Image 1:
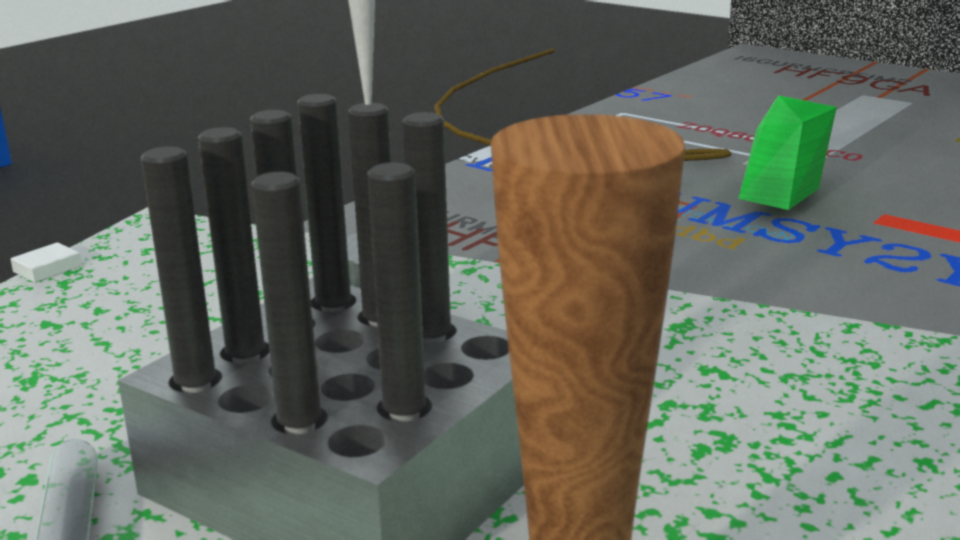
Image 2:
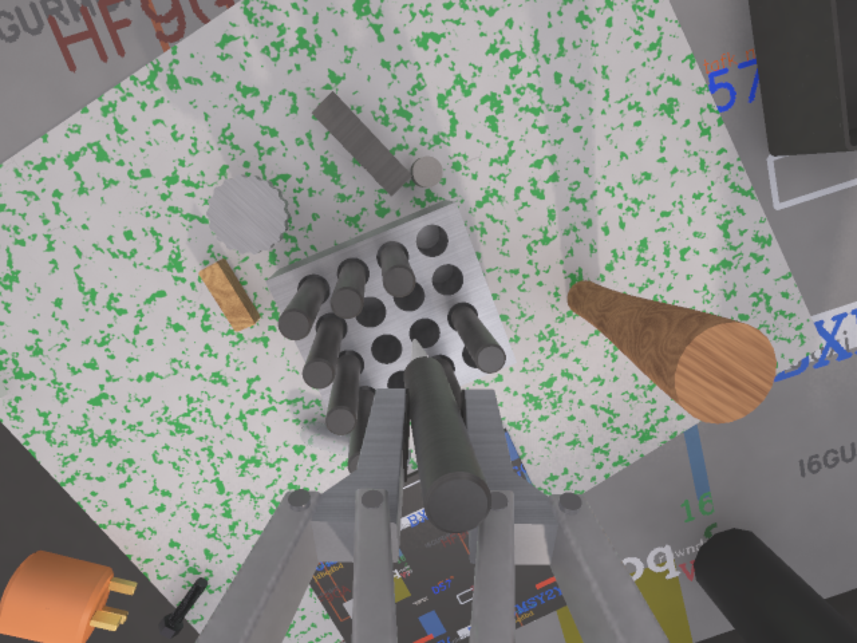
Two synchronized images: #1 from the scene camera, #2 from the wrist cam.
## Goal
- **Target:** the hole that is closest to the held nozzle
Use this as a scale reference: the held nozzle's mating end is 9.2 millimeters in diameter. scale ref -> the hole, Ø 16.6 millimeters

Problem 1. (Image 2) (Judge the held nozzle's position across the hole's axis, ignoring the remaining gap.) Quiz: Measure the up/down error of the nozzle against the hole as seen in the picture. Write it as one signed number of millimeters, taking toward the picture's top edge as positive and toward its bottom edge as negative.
-1 mm
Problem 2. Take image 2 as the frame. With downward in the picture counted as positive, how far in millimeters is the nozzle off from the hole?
+1 mm
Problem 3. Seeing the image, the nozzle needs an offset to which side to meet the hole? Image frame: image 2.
The right
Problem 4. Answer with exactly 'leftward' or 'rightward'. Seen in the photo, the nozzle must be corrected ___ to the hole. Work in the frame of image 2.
rightward
